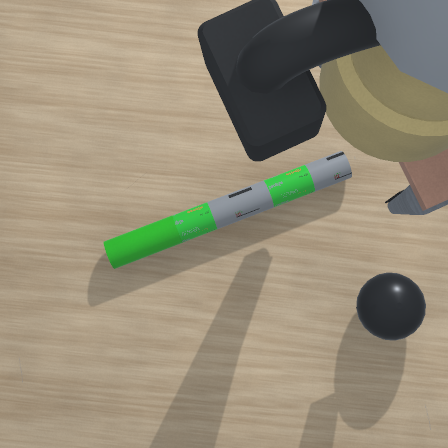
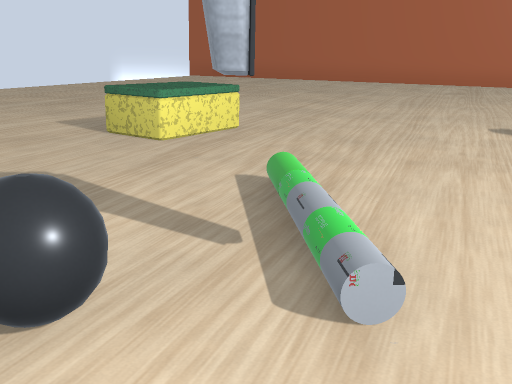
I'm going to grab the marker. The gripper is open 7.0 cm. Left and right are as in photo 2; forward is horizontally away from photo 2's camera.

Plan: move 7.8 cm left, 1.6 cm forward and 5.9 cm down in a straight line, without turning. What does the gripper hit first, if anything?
The ball
